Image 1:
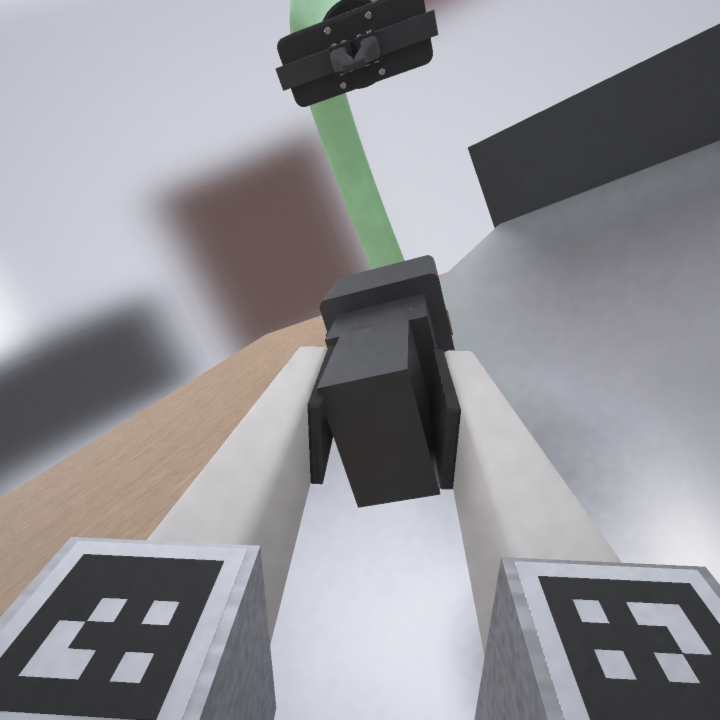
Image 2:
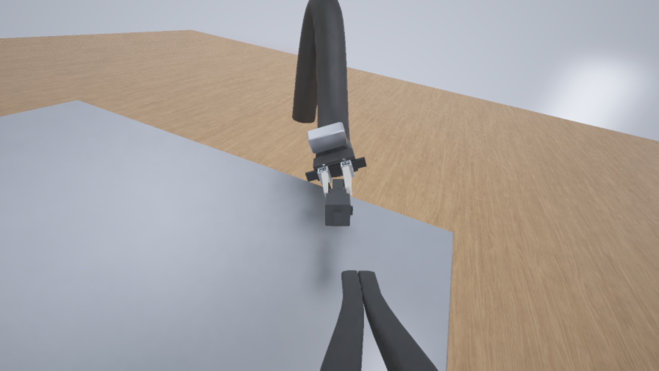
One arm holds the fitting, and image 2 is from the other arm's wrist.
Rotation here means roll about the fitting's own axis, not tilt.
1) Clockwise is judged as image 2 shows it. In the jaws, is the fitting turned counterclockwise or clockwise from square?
Clockwise
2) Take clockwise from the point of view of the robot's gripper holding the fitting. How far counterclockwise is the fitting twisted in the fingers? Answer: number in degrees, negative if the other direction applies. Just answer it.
16
